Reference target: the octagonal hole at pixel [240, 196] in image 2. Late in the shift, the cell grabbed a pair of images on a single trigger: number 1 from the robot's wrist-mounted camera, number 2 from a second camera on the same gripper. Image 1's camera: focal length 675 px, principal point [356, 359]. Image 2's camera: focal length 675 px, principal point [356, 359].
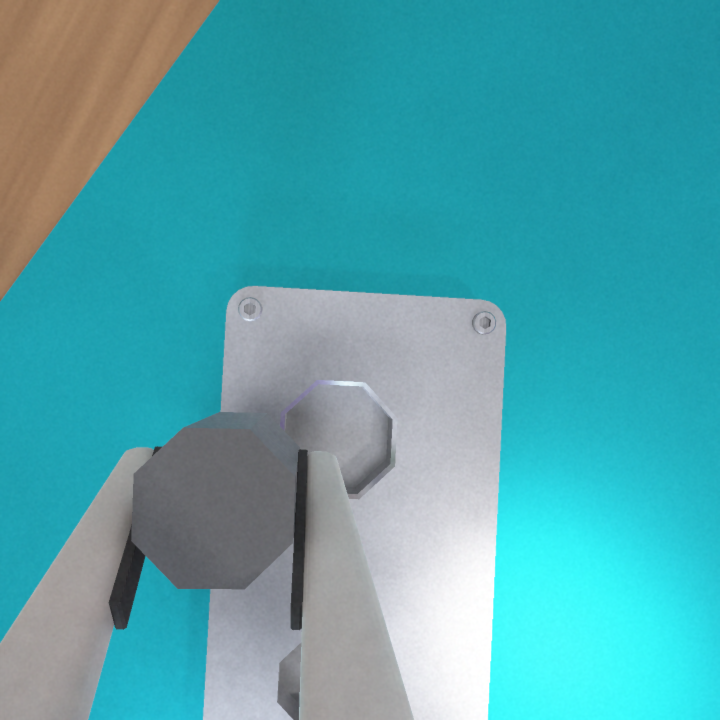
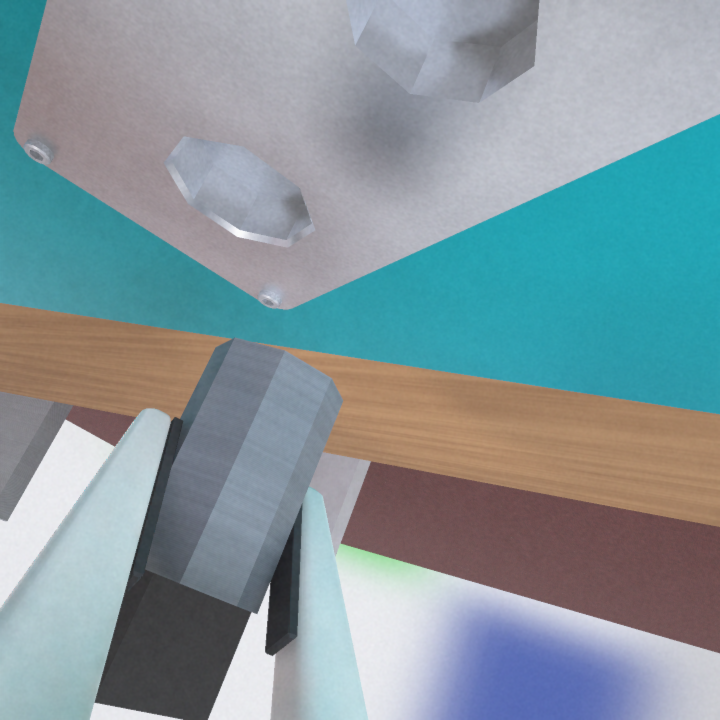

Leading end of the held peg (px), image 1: [241, 469]
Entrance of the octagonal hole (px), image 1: [338, 439]
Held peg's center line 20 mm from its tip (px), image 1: [228, 487]
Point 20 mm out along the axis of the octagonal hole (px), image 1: [342, 449]
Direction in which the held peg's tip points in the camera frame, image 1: [-0.07, 0.02, 1.00]
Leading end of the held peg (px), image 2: [279, 374]
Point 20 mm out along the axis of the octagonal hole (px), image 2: [191, 288]
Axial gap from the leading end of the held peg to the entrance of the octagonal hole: 27 mm
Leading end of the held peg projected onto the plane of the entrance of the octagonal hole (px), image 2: [335, 250]
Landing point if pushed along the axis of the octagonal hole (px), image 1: [253, 453]
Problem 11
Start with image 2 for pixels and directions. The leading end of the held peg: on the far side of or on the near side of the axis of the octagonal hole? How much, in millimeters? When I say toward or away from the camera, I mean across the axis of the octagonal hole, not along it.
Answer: 1 mm to the far side
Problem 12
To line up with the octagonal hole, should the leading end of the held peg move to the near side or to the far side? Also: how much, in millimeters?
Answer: 1 mm to the near side
